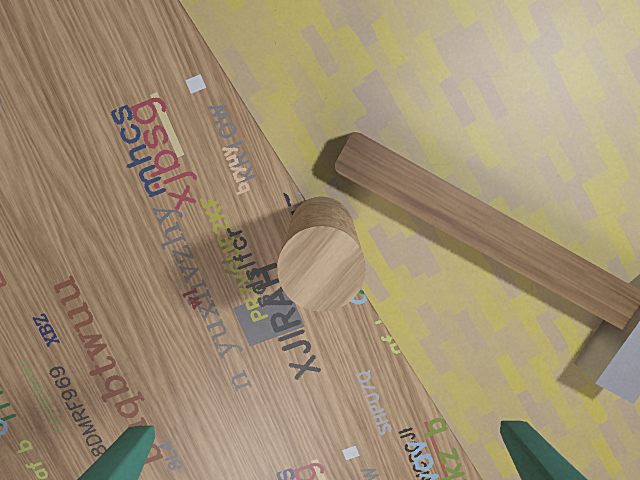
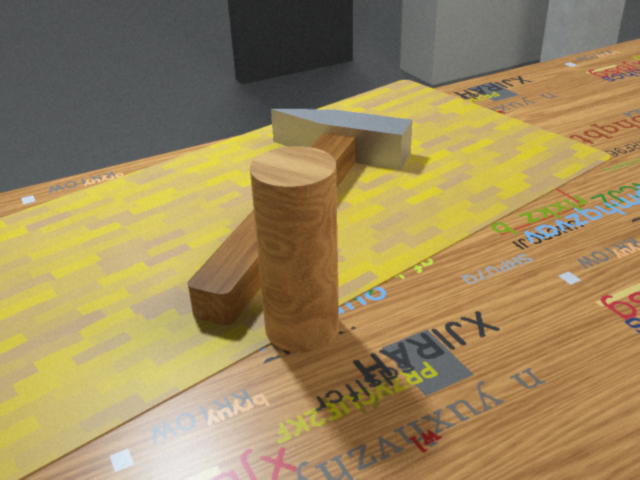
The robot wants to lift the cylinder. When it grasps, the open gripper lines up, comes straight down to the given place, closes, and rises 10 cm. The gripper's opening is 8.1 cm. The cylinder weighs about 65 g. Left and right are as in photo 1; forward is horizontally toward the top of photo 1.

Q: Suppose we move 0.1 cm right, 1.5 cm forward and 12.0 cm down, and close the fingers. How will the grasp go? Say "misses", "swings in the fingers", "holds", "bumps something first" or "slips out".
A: holds
